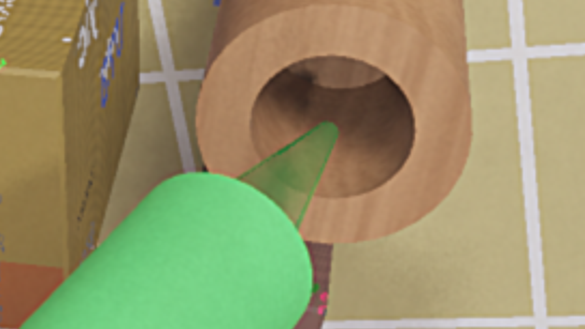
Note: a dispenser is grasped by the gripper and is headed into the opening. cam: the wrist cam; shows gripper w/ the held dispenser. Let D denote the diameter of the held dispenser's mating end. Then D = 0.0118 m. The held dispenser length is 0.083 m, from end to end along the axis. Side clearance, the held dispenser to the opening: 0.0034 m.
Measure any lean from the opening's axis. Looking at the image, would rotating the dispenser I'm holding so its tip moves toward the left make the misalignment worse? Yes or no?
No
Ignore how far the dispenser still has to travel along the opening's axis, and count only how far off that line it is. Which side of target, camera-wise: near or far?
Near.
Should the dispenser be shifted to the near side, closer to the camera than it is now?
No
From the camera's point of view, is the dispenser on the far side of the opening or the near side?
The near side
